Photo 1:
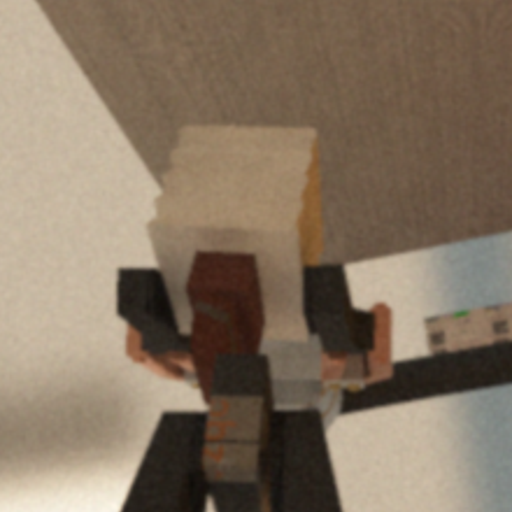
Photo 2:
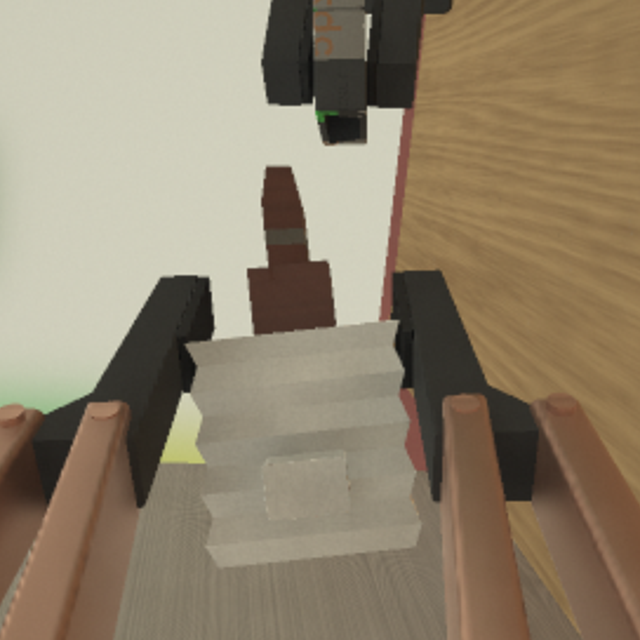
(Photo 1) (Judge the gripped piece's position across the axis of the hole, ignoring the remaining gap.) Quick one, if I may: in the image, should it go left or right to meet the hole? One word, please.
right
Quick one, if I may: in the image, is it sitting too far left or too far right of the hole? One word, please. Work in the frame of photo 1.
left
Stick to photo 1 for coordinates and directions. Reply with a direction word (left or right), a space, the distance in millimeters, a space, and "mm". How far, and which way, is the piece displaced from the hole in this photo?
left 10.5 mm
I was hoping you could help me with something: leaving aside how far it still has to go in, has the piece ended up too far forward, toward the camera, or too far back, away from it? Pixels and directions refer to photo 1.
back
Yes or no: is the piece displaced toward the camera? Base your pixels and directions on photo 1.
No
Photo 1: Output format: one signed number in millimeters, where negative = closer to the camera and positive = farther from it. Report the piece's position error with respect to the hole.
18.3
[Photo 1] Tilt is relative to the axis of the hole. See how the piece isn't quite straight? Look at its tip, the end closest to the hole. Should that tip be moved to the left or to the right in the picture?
Right
